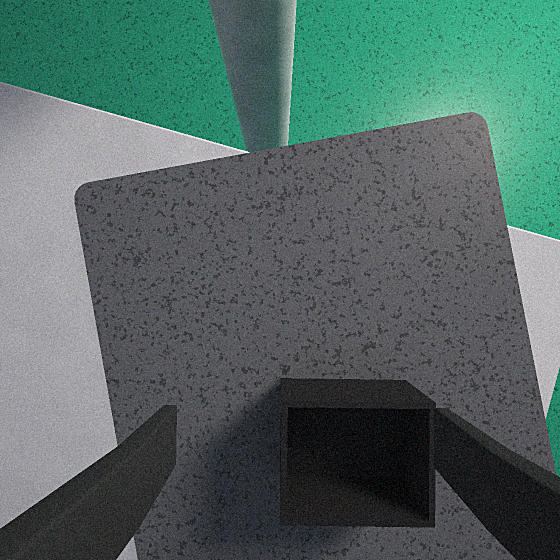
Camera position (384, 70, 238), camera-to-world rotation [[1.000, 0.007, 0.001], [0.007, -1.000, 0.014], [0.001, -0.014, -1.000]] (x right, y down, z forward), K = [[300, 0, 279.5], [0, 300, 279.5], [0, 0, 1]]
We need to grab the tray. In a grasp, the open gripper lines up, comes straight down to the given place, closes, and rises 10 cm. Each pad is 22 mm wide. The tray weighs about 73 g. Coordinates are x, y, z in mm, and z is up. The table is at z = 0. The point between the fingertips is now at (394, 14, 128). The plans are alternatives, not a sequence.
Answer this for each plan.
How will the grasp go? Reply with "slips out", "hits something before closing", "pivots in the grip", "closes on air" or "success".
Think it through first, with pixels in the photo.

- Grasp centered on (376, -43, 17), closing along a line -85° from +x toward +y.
Open fingertips: (262, 374) and (272, 503)
Their height above the table: 17 mm
Way in: clear.
The fingers overlap it by 29 mm from their tips.
They meet a corner or a slope.
That's too steep for friction to hold.
Answer: slips out

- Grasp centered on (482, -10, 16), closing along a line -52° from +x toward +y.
Open fingertips: (371, 342) and (449, 445)
Their height above the table: 16 mm
Way in: clear.
The fingers overlap it by 30 mm from their tips.
They meet a corner or a slope.
That's too steep for friction to hold.
Answer: slips out

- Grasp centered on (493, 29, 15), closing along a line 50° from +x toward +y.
Open fingertips: (384, 388) and (465, 291)
Their height above the table: 15 mm
Way in: a finger hits the tray at (404, 408).
Answer: hits something before closing

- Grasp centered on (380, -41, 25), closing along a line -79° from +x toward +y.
Open fingertips: (260, 375) and (284, 508)
Their height above the table: 25 mm
Way in: clear.
The fingers overlap it by 21 mm from their tips.
They meet a corner or a slope.
That's too steep for friction to hold.
Answer: slips out

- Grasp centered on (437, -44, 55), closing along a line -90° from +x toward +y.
Open fingertips: (364, 552) and (366, 395)
Their height above the table: 55 mm
Way in: clear.
Between the pads: nothing. They close 9 mm short of it.
Answer: closes on air

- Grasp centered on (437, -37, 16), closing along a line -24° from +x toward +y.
Open fingertips: (292, 403) and (409, 455)
Their height above the table: 16 mm
Way in: a finger hits the tray at (300, 407).
Answer: hits something before closing
